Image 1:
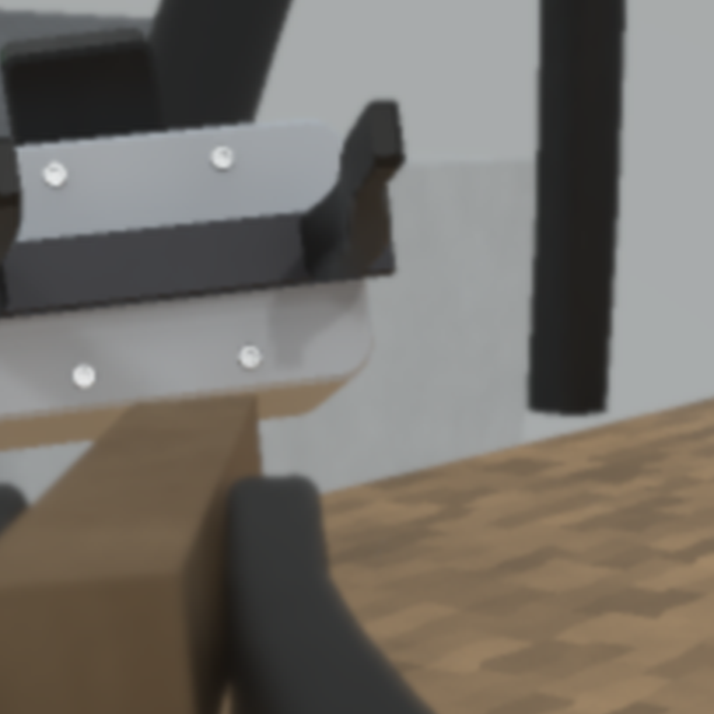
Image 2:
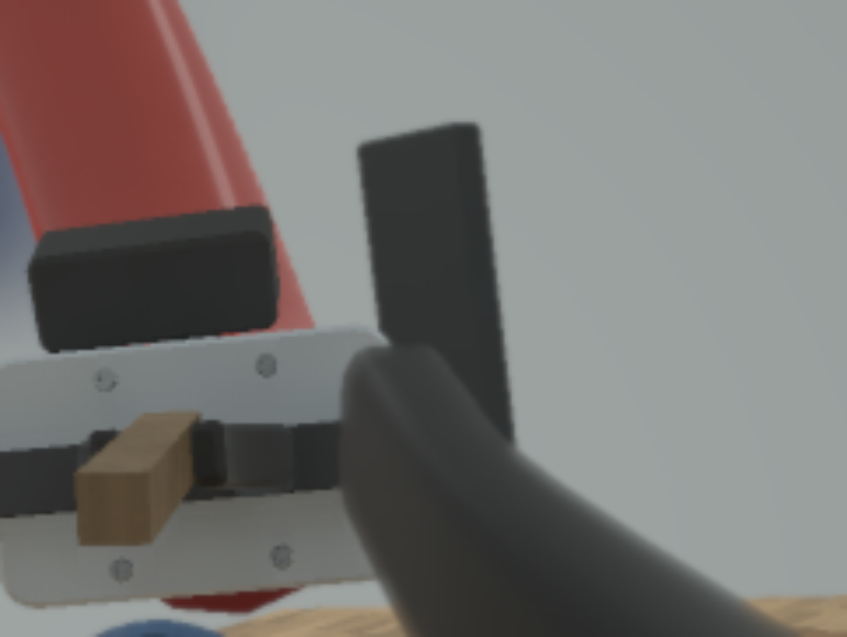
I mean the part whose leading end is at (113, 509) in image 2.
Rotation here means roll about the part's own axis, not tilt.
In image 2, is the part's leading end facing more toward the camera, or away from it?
toward
